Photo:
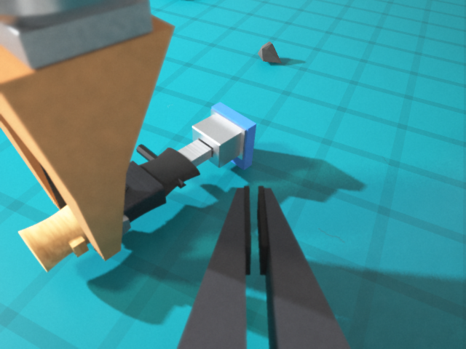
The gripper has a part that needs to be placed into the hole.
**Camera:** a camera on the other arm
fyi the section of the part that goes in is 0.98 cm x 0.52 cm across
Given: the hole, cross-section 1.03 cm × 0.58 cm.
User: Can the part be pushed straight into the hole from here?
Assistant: Yes. It's lined up and straight, so slide it straight in.
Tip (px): (204, 148)
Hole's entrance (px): (205, 147)
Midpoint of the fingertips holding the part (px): (86, 227)
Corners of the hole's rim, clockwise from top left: (198, 137), (212, 148), (212, 157), (198, 147)
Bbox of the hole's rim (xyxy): [198, 137, 212, 157]
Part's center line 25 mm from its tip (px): (163, 173)
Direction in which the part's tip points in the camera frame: [0.69, -0.49, 0.53]

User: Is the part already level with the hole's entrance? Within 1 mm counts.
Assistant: Yes
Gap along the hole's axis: 1 mm
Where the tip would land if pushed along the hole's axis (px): (205, 147)
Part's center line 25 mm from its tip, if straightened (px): (163, 172)
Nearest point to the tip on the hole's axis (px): (204, 148)
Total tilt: 0.4 degrees
